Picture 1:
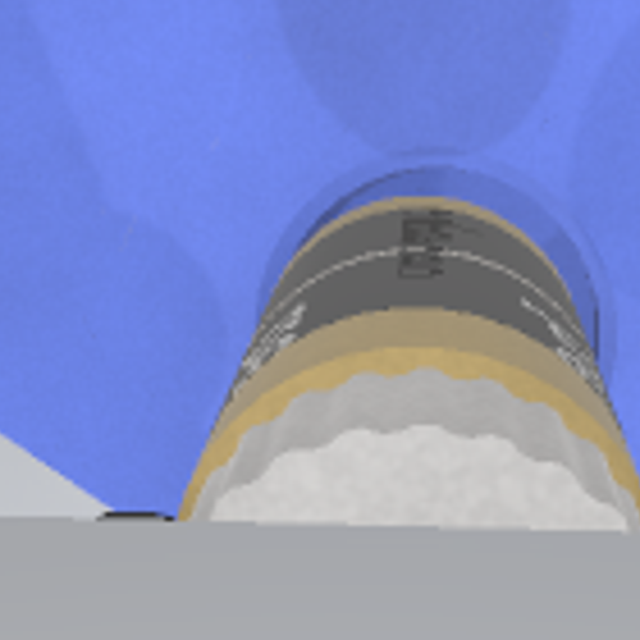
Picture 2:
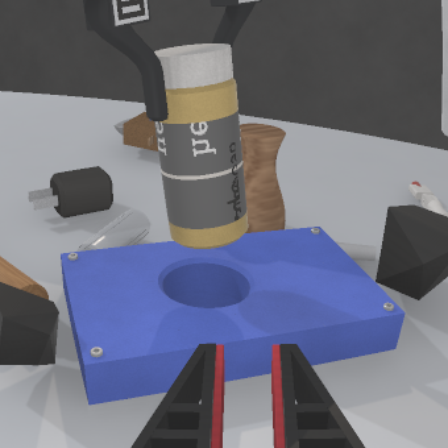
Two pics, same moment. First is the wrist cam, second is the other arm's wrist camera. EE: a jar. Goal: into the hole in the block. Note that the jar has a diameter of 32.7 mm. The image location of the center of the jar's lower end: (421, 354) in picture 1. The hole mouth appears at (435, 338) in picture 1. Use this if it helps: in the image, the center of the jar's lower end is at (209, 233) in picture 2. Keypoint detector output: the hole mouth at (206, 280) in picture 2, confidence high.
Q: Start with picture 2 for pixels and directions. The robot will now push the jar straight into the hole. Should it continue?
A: No. Swing the jar's back end 9° right and 2° towards the camera, pivoting on its leading end. Then slide it straight in.
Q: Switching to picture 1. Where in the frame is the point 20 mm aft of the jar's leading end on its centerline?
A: (420, 408)
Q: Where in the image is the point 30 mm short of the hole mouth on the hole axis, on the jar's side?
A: (416, 365)
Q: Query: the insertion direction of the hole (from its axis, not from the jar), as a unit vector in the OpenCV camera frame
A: [0.05, -0.27, 0.96]
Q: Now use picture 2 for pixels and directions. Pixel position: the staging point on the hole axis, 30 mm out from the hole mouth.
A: (209, 219)
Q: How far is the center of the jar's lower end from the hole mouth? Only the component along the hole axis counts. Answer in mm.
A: 23 mm
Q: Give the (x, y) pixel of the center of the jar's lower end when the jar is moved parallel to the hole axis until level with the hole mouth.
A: (207, 281)
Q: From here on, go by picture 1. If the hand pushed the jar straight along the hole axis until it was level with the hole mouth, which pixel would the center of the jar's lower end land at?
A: (435, 335)
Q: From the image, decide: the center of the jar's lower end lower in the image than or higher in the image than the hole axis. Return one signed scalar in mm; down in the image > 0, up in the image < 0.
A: 0
